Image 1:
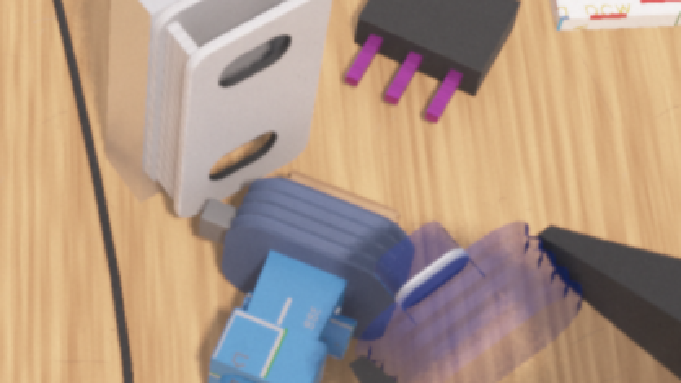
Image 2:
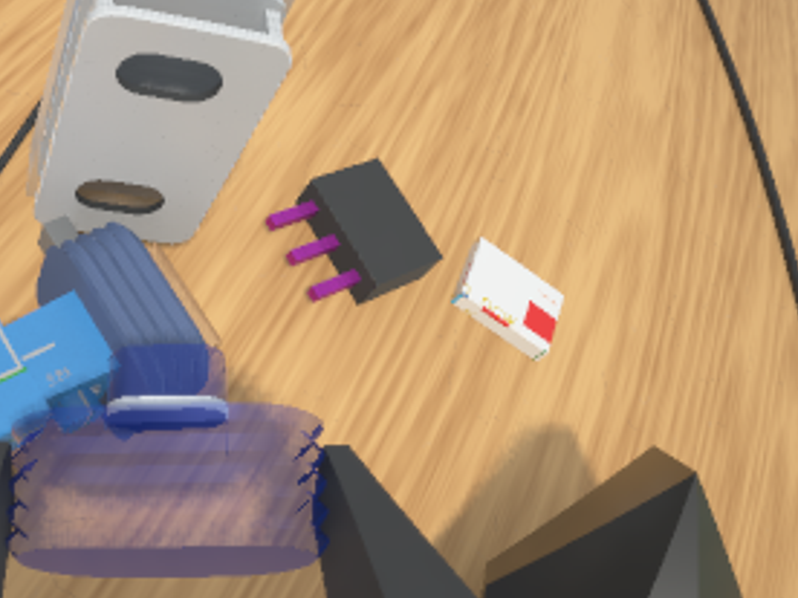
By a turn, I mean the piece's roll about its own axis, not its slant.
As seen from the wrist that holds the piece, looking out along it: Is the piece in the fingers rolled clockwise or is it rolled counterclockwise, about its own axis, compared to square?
Counterclockwise
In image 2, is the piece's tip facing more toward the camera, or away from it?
Away
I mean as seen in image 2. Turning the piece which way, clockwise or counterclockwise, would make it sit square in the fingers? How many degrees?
Clockwise, 6 deg
